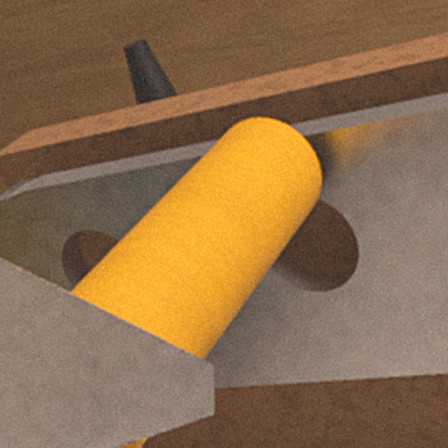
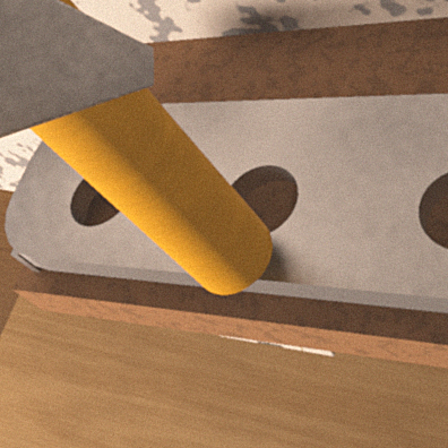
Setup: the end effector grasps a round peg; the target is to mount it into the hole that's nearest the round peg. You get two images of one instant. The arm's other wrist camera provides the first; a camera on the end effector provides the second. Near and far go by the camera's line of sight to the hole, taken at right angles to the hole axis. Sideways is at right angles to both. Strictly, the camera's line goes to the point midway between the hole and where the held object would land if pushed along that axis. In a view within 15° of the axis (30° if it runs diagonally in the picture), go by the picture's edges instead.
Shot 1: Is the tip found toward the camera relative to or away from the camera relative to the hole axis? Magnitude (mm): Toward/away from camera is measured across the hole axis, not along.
9.6 mm toward

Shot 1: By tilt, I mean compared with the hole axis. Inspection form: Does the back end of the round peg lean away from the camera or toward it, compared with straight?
The back end leans 2° toward the camera.

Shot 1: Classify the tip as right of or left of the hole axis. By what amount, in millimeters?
14.0 mm left

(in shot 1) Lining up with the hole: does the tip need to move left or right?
right

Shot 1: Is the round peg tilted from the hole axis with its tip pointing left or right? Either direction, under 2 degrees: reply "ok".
ok

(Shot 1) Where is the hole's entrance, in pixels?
x=308, y=245

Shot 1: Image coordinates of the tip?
x=268, y=172

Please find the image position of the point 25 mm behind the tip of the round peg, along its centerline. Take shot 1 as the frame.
x=213, y=238

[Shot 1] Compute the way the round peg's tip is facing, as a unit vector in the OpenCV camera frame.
[0.31, -0.62, 0.72]

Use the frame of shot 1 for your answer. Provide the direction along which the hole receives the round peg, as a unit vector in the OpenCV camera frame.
[0.35, -0.62, 0.70]

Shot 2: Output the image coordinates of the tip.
x=233, y=254

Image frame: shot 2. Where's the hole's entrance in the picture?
x=259, y=200

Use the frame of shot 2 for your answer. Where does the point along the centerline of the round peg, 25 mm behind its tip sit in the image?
x=179, y=198

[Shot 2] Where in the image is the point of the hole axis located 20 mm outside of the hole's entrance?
x=225, y=155

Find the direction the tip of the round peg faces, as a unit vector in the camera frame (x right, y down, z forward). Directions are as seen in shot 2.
[0.45, 0.59, 0.67]

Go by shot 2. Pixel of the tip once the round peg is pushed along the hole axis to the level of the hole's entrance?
x=241, y=263

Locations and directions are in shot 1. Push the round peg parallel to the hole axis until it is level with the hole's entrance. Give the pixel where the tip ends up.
x=278, y=161

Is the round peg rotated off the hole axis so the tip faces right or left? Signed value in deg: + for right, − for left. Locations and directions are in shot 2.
1
